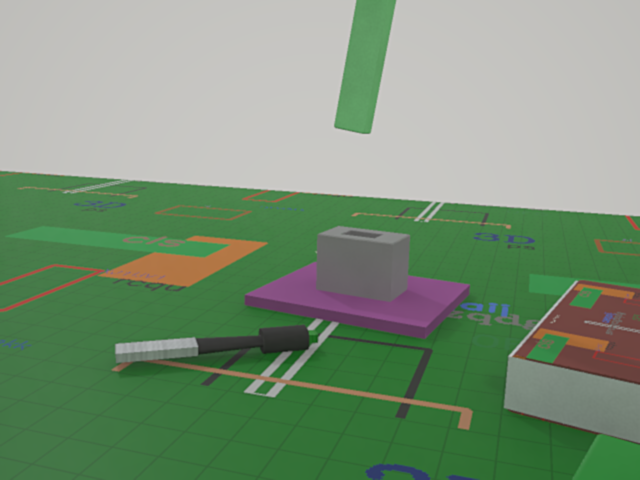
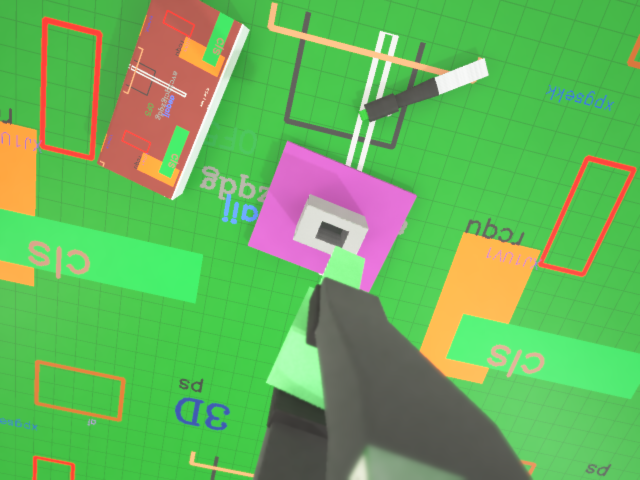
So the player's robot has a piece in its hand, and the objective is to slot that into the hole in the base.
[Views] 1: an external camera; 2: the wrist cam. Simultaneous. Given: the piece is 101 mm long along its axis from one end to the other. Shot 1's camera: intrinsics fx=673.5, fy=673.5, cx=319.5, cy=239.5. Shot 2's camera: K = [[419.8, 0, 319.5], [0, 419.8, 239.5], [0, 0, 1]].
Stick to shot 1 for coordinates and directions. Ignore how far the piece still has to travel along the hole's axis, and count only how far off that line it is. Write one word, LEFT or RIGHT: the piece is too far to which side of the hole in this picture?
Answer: LEFT

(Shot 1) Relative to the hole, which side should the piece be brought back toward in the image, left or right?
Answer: Right

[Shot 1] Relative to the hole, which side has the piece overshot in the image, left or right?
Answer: Left

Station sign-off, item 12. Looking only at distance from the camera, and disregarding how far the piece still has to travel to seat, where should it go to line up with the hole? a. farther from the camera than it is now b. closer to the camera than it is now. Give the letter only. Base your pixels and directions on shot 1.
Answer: a

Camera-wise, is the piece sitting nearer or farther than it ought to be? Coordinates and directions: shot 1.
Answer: nearer

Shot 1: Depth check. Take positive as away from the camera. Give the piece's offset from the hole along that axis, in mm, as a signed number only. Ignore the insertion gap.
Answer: -4.1

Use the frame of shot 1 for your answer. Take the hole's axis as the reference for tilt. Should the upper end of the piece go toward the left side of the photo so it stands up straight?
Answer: Yes
